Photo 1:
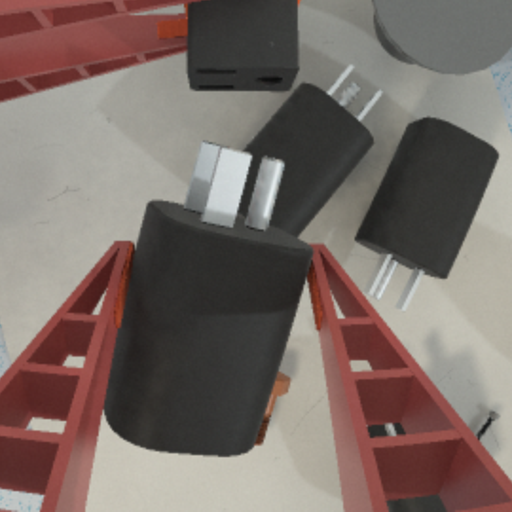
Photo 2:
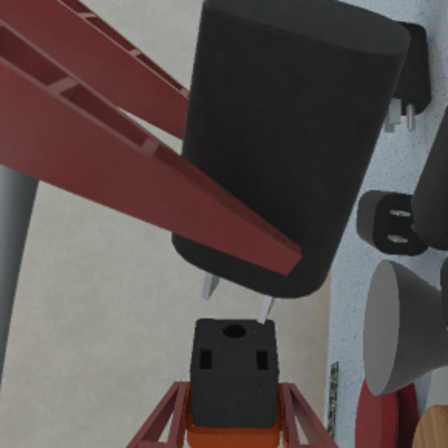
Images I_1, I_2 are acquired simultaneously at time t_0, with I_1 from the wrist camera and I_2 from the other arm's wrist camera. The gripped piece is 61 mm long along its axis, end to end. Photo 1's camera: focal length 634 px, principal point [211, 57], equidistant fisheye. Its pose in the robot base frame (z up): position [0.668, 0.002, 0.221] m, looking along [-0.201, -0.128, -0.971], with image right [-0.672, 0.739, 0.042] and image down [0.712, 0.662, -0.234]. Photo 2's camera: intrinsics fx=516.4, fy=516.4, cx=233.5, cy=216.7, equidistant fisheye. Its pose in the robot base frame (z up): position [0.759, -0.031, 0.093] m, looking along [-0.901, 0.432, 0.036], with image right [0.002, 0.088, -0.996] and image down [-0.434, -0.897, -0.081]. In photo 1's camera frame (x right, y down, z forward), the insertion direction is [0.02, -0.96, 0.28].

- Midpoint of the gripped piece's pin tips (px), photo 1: [248, 152]
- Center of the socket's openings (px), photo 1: [241, 80]
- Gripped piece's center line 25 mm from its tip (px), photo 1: [217, 268]
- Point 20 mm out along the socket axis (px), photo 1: [240, 177]
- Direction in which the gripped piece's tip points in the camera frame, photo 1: [0.26, -0.96, 0.11]
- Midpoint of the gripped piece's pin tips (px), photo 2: [245, 287]
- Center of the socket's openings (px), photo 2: [234, 345]
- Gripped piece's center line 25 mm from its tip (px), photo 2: [269, 195]
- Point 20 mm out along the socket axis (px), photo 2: [235, 269]
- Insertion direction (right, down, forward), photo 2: [-0.01, 0.92, 0.39]
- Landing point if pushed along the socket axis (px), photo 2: [244, 341]
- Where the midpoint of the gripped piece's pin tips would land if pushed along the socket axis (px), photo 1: [248, 82]

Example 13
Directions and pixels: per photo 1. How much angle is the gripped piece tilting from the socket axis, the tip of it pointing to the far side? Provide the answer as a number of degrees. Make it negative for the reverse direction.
-9

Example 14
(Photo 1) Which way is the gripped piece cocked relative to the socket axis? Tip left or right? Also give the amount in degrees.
14° right

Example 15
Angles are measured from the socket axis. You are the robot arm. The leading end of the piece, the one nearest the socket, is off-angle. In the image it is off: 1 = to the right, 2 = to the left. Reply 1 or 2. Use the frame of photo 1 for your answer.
1

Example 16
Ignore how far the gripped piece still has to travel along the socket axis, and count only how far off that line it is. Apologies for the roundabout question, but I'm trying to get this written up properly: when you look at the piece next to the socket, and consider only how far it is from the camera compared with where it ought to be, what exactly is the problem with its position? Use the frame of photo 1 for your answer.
It's too far from the camera

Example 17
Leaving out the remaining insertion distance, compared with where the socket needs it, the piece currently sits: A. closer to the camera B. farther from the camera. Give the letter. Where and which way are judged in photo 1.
B

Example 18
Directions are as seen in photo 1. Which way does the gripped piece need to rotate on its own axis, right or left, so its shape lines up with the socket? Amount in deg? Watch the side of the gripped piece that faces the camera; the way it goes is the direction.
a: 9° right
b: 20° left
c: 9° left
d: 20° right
b

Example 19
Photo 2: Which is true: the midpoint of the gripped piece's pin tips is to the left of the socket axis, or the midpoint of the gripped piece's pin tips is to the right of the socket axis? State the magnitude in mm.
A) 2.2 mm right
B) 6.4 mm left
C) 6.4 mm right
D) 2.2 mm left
A

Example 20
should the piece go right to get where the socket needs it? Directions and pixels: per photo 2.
no
